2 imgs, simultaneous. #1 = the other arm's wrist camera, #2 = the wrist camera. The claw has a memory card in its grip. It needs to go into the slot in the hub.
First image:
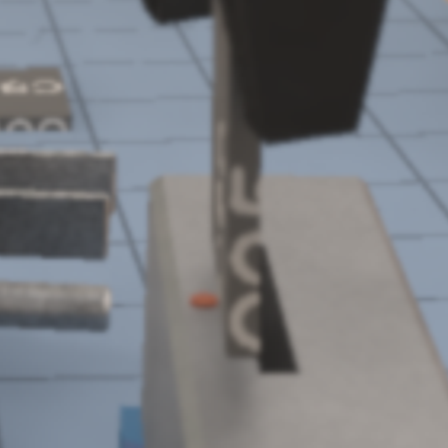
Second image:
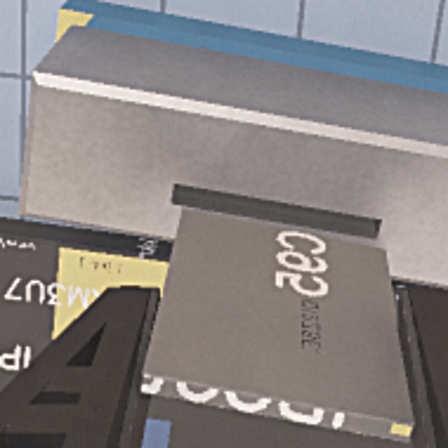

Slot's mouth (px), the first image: (262, 304)
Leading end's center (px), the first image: (232, 292)
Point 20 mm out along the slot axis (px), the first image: (278, 31)
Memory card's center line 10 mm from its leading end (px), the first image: (234, 158)
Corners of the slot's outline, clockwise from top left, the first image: (229, 243), (265, 244), (300, 374), (259, 373)
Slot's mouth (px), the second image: (276, 211)
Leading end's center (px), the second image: (283, 235)
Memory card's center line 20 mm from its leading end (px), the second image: (279, 331)
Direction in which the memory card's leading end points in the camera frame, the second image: [0.02, -0.40, 0.91]
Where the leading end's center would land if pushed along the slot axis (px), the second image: (283, 230)
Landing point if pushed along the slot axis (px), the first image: (232, 310)
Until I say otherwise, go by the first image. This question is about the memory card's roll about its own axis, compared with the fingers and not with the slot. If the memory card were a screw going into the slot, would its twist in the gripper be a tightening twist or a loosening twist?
It would be a tightening twist of 12 degrees.
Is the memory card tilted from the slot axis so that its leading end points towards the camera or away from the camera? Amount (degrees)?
0°
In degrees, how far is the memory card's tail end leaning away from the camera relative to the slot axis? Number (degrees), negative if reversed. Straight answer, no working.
0
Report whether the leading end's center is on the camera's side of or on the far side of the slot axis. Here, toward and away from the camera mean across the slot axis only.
Camera's side
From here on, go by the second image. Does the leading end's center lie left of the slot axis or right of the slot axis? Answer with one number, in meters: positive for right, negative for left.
0.0008
